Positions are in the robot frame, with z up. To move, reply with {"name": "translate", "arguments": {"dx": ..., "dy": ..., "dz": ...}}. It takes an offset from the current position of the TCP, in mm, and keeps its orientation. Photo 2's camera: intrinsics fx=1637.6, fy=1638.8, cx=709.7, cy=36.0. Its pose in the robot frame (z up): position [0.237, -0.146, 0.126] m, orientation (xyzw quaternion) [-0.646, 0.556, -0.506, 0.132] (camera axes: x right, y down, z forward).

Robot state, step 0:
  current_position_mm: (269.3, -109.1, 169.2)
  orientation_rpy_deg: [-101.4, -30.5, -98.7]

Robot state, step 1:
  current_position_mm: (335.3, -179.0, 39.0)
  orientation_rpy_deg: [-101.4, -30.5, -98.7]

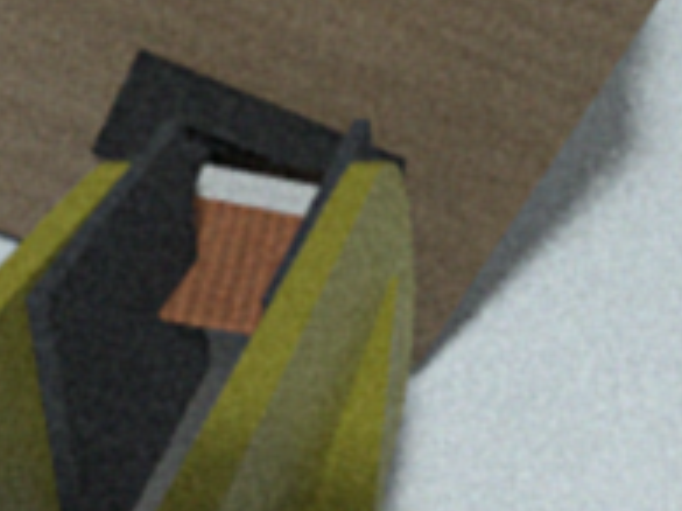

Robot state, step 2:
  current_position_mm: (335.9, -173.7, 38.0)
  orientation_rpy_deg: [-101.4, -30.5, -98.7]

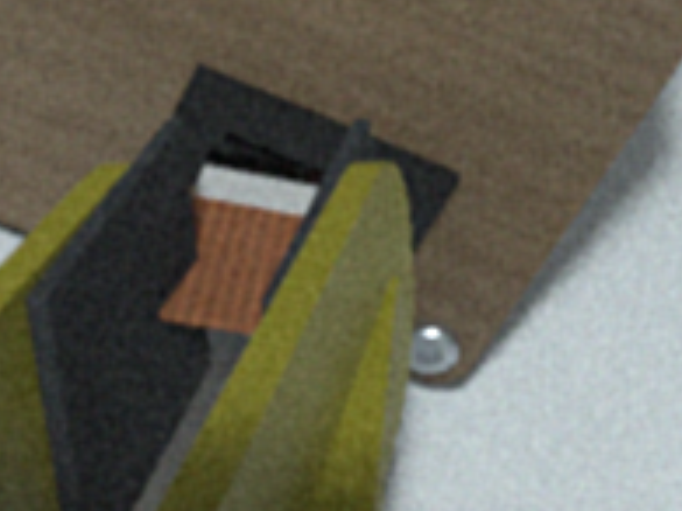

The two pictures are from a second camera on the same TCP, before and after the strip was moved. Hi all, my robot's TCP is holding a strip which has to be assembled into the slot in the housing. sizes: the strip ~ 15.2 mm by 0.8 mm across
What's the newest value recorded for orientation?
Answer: [-101.4, -30.5, -98.7]

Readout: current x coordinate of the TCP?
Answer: 335.9 mm

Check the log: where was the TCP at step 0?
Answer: (269.3, -109.1, 169.2)
